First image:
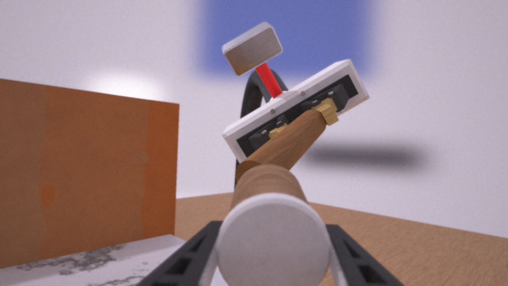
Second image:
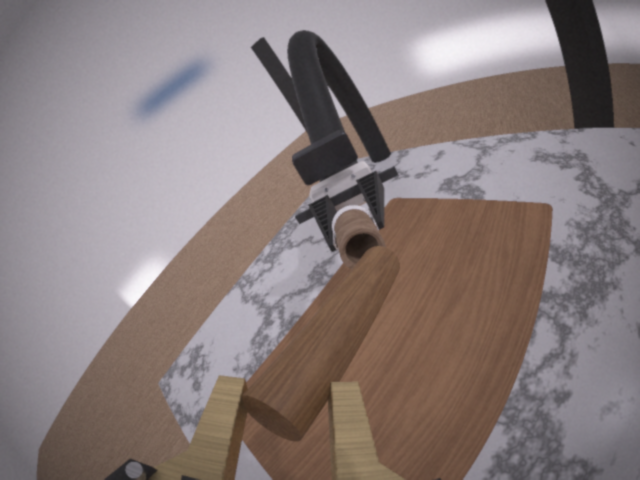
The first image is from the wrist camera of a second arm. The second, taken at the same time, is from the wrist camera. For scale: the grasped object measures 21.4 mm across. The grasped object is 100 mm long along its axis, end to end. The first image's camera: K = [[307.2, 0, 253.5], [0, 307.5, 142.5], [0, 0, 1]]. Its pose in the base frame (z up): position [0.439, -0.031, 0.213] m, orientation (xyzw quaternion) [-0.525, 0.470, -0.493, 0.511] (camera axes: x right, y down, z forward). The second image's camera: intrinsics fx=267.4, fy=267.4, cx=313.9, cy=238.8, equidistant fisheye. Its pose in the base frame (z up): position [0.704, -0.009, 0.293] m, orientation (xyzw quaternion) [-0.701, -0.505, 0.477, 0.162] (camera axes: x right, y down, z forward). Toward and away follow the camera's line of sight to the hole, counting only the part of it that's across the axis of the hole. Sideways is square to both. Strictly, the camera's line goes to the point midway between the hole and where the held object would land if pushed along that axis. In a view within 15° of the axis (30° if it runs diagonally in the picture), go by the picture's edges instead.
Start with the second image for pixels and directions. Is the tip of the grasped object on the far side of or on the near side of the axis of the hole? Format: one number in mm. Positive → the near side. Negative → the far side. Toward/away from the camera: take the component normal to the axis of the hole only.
1.0
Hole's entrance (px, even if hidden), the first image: (268, 197)
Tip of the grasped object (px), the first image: (253, 179)
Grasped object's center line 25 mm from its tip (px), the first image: (273, 160)
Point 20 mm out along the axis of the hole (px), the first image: (266, 183)
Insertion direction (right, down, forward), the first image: [-0.01, 0.16, -0.99]
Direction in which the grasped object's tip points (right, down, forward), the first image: [-0.46, 0.34, -0.82]
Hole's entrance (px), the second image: (362, 250)
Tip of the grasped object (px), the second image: (381, 264)
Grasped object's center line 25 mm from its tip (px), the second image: (365, 288)
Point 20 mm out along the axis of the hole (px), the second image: (368, 265)
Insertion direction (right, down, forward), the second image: [-0.01, -0.39, 0.92]
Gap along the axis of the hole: 25.2 mm
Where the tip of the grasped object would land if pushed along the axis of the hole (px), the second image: (371, 245)
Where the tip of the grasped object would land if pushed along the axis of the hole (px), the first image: (252, 196)
